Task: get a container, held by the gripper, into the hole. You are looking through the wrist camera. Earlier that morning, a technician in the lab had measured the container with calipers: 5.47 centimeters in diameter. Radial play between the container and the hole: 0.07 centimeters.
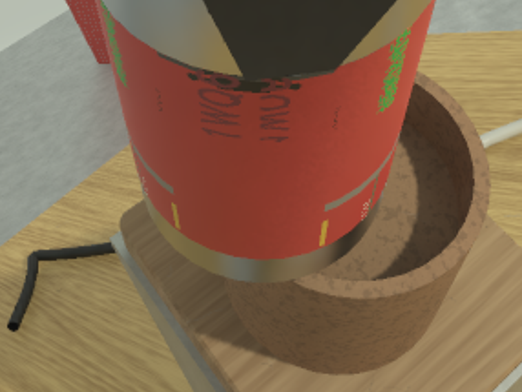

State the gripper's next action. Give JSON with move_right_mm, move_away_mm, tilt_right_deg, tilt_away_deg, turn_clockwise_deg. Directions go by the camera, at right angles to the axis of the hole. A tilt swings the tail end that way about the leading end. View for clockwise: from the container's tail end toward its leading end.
{"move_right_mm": 19.7, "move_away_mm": 5.7, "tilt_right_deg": 0, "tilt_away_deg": 0, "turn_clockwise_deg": 0}
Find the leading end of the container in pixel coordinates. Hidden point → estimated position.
(261, 166)
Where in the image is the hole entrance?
(349, 160)
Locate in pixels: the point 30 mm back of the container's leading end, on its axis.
(262, 92)
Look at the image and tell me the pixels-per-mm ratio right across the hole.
4.4
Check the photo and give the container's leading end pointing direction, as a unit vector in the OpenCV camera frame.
[0.02, 0.65, 0.76]
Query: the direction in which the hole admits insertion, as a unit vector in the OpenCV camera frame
[0.02, 0.64, 0.77]
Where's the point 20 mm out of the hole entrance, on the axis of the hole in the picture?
(358, 114)
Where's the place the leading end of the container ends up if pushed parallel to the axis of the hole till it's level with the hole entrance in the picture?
(261, 171)
